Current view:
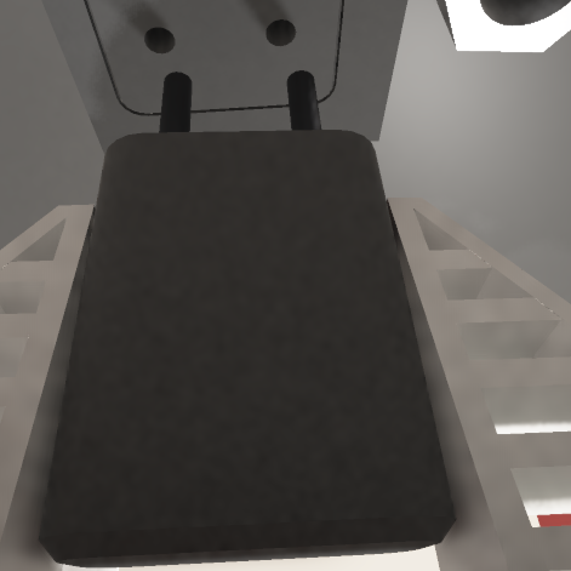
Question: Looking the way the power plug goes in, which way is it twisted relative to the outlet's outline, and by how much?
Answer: Clockwise, 3°
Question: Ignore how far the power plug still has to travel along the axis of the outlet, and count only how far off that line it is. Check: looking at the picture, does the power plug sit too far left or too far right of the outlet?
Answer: Too far right
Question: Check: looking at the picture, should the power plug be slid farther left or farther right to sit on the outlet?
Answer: Farther left
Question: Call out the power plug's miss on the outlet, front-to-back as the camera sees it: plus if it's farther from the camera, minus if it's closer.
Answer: +3.5 mm
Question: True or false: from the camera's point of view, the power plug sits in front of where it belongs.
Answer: False
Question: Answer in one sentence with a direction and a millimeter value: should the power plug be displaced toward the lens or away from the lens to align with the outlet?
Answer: It should be displaced 3.5 mm toward the lens.
